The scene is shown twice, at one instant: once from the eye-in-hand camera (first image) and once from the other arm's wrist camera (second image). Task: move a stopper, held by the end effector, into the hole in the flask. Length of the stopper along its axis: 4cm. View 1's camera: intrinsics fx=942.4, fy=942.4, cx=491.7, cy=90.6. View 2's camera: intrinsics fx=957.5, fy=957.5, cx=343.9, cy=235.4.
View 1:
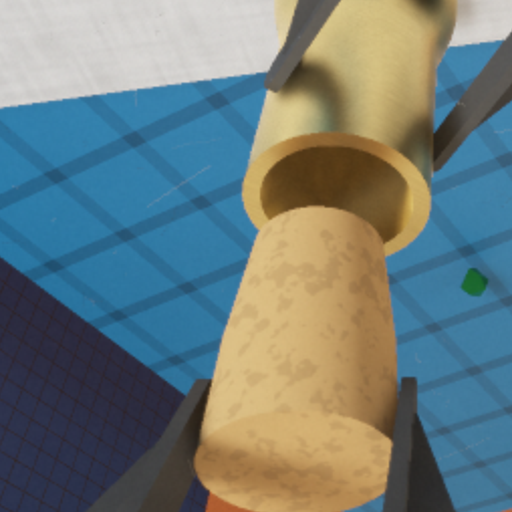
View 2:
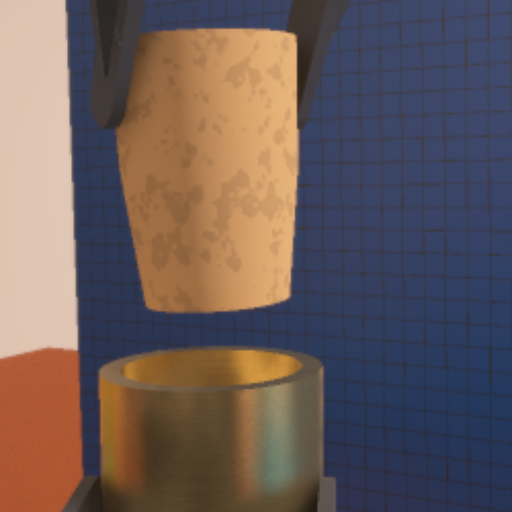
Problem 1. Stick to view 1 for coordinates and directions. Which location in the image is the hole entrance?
[337, 201]
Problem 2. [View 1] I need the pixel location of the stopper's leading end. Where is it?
[319, 251]
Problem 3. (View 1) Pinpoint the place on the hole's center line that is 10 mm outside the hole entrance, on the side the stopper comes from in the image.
[330, 243]
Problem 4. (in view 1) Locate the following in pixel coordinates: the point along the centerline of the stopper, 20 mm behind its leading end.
[310, 347]
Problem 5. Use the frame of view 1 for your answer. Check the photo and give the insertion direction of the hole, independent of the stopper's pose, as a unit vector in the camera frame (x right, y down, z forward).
[-0.02, -0.63, 0.78]
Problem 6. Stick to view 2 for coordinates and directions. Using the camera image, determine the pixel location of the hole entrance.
[212, 366]
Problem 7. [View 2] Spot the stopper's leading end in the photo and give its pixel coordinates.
[218, 299]
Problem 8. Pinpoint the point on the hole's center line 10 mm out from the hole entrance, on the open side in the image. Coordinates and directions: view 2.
[211, 302]
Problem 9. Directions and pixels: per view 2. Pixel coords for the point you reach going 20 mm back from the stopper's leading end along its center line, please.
[210, 172]
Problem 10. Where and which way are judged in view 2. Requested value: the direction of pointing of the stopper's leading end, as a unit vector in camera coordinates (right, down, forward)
[0.05, 0.99, 0.09]
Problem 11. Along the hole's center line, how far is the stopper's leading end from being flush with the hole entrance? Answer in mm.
10.0 mm
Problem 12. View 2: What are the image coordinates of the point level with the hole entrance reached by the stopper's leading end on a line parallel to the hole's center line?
[219, 362]
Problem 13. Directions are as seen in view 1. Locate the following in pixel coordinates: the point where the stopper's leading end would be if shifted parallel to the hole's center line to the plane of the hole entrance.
[326, 209]
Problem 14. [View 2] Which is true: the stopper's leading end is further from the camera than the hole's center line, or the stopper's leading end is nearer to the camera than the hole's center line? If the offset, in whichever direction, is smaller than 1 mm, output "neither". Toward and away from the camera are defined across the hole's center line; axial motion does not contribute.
Further
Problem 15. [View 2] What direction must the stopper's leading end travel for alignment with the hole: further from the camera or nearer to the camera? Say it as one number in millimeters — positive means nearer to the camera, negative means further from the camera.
2.7
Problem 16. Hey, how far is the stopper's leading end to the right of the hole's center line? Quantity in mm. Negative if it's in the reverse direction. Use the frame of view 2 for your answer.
1.0
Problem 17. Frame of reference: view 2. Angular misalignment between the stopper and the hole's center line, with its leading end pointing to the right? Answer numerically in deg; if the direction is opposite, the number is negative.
2.7
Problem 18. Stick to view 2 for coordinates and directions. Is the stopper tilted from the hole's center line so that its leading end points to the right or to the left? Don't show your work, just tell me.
Right
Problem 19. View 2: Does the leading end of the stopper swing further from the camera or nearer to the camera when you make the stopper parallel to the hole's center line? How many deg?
Nearer, 0.9°
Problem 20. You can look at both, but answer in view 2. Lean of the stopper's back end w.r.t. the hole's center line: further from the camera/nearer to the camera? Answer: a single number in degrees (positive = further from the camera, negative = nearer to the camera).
-0.9
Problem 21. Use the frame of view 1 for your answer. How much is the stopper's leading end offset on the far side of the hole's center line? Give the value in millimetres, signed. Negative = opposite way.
2.4
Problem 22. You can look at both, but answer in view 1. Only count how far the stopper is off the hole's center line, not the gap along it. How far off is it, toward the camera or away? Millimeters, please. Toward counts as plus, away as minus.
-2.4 mm
